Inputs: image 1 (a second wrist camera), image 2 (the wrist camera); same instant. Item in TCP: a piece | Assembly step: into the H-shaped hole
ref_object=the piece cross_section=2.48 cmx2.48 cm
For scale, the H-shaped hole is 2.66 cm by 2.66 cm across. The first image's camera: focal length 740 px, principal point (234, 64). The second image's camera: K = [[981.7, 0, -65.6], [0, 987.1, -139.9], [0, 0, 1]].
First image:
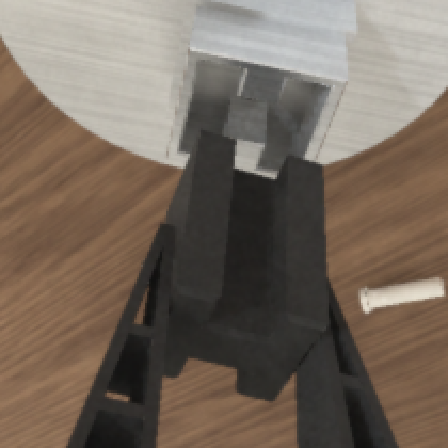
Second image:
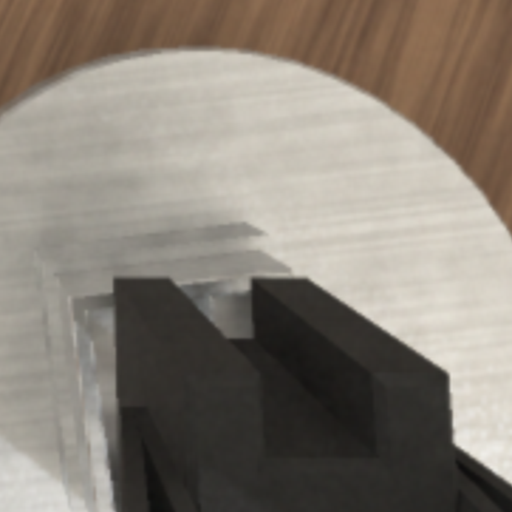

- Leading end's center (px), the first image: (242, 186)
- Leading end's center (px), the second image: (212, 379)
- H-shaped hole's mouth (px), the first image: (251, 122)
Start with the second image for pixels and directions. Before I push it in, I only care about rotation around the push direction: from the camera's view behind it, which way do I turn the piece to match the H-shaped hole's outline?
Counterclockwise
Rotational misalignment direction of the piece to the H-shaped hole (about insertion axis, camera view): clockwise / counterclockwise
clockwise
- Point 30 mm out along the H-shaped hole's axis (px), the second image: (272, 501)
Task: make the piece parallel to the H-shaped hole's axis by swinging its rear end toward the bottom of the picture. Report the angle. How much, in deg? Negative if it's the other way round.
-2
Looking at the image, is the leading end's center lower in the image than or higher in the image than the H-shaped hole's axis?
Higher
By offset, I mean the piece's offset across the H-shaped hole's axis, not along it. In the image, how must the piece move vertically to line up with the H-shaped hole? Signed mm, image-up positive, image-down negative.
-6.7 mm
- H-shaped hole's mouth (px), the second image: (199, 405)
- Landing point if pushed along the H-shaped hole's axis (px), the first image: (245, 145)
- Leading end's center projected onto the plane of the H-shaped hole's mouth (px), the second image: (189, 352)
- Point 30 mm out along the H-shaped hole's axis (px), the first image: (241, 239)
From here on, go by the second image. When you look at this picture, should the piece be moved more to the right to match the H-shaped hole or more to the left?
right
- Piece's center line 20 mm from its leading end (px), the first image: (235, 267)
